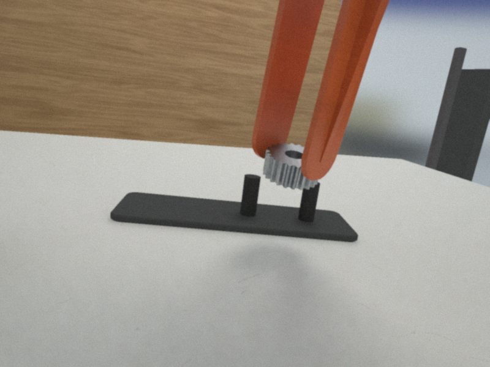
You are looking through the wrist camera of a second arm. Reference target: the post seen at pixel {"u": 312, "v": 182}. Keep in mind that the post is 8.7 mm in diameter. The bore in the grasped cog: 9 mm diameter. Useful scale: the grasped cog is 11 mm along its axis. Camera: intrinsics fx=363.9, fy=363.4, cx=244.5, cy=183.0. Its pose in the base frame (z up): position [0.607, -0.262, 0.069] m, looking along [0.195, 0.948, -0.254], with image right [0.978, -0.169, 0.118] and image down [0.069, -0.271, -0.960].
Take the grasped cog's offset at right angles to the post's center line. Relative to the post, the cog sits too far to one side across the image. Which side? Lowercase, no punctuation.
left
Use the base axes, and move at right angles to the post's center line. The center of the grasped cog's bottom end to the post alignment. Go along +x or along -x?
+x
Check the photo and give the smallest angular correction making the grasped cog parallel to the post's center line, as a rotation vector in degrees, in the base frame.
[-14, 1, 0]
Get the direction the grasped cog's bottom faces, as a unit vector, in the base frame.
[0.02, 0.24, -0.97]
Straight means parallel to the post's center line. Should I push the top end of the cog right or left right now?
Left
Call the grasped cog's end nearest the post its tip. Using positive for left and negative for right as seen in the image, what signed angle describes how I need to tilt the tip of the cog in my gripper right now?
-3.9°
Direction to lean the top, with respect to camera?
Away from the camera.
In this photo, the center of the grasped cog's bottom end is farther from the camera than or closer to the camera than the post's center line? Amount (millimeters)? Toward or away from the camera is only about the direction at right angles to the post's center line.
Can't tell exactly from this view: probably between 33.0 mm closer and 23.0 mm closer. A closer look or another angle would help.
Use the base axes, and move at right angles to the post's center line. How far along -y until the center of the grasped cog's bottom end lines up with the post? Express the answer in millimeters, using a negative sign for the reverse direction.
-23.9
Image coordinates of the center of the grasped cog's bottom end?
(290, 175)
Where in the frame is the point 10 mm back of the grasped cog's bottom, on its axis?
(294, 155)
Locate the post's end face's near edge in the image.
(312, 184)
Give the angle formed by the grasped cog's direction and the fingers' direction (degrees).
10.7
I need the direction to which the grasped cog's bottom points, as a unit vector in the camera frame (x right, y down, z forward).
[-0.14, 0.87, 0.48]
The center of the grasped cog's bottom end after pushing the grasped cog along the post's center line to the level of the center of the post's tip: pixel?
(287, 192)
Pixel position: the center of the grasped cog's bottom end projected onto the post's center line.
(314, 167)
